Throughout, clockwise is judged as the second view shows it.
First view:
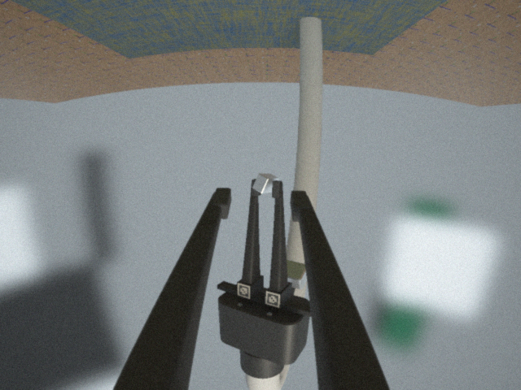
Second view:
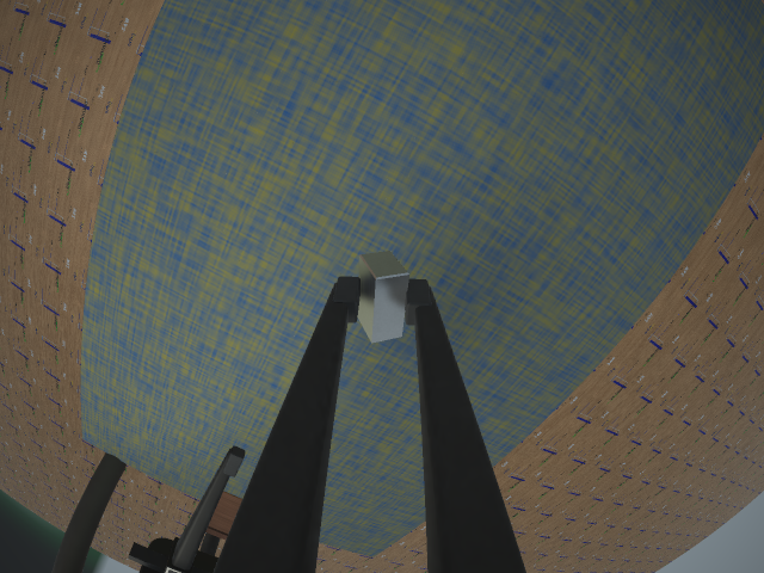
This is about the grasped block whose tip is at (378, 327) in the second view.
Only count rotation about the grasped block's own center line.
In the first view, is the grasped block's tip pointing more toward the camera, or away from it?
toward

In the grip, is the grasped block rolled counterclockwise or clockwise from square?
counterclockwise
